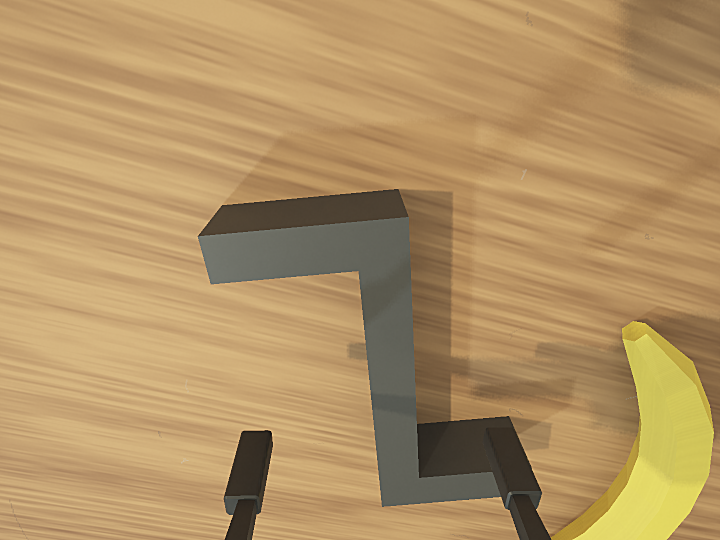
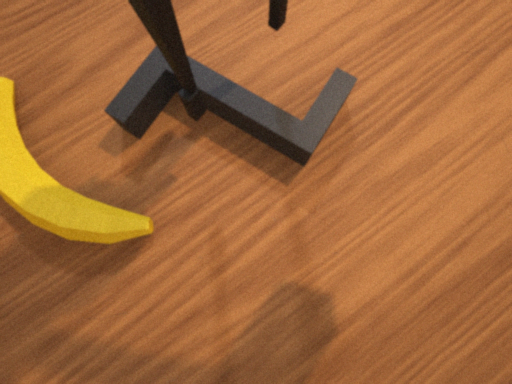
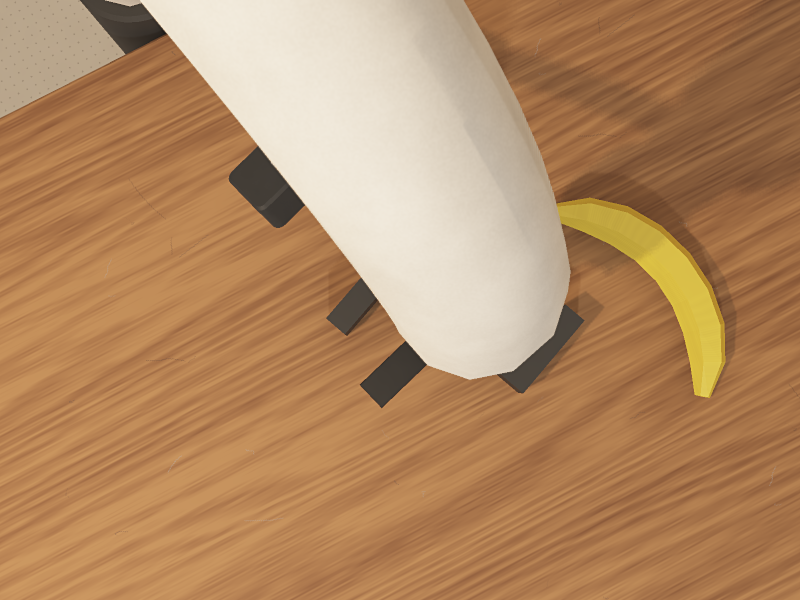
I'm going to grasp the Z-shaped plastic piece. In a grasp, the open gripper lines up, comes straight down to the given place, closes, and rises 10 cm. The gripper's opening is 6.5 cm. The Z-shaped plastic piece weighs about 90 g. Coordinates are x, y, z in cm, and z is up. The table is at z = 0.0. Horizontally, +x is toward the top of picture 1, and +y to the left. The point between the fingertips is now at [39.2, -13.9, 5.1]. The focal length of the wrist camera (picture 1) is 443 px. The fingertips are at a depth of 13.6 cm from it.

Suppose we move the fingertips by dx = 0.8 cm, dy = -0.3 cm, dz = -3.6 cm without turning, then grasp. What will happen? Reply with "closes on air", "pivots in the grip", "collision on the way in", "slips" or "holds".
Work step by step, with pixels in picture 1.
Open fingertips: [294, 345] and [468, 344]
Their height above the table: 1.5 cm
Way in: clear.
The fingers overlap it by 1.4 cm from their tips.
Width at the pads: 1.6 cm
Once gripped, the pads press on it about 5° from head-on.
Weight: about 90 g
Center of mass: [389, 363], 0.9 cm horizontally from the middle of where it's gripped
The pads can hold that.
Answer: holds

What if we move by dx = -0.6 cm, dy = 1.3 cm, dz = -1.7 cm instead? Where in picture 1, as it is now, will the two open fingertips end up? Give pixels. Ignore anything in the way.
[243, 412] and [430, 410]

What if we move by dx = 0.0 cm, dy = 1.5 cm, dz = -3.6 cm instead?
[246, 362] and [417, 361]

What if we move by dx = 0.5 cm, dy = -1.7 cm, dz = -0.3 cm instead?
[328, 415] and [536, 413]

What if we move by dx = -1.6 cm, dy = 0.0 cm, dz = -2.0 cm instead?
[285, 427] and [463, 424]
